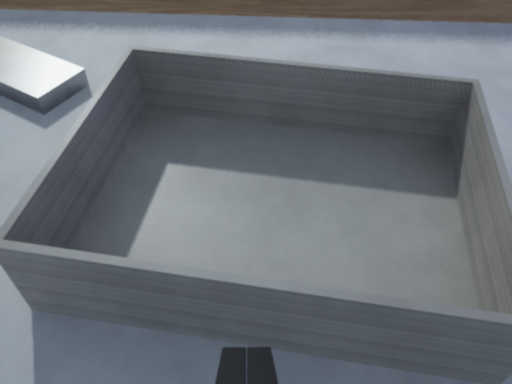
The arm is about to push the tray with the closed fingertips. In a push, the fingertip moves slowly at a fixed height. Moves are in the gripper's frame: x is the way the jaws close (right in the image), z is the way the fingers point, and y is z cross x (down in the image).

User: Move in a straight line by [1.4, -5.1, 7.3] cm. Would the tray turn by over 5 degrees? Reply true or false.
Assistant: false

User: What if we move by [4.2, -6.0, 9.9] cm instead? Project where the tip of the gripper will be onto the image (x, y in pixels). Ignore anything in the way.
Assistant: [323, 159]

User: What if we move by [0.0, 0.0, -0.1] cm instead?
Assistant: [247, 369]
